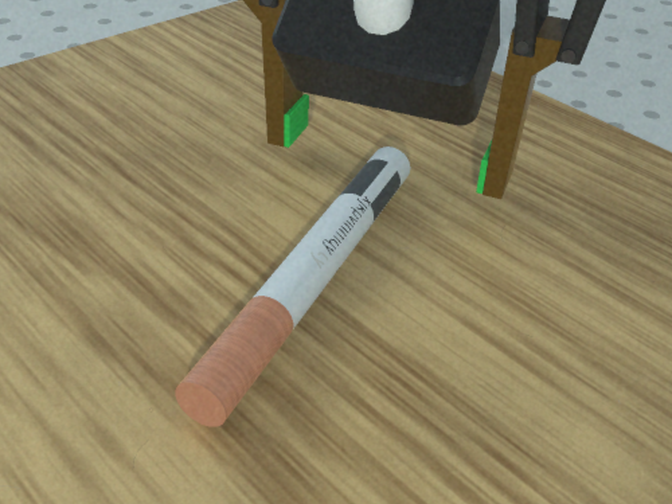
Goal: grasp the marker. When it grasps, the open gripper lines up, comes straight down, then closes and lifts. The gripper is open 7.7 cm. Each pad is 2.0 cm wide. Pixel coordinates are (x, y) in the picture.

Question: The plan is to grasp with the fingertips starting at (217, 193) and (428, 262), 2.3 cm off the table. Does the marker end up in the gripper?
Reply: No.
